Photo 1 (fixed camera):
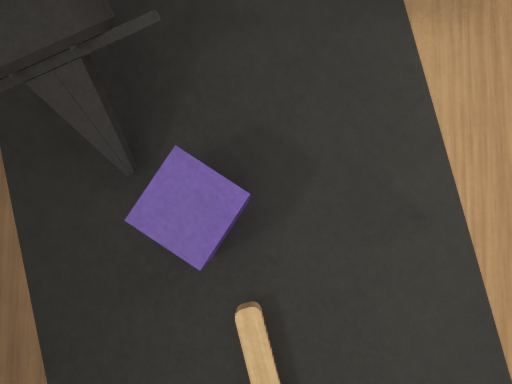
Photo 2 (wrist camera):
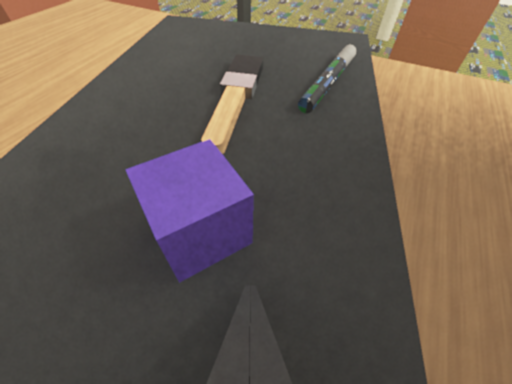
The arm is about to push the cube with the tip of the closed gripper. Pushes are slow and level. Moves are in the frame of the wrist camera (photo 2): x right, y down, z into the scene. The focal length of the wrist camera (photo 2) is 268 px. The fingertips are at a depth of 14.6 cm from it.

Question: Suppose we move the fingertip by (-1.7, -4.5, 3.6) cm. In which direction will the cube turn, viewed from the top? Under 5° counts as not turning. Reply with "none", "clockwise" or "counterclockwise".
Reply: counterclockwise

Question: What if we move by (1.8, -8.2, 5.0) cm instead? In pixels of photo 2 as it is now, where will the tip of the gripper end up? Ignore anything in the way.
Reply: (275, 156)

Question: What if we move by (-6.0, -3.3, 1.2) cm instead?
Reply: (148, 231)

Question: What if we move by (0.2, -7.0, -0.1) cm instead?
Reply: (253, 166)
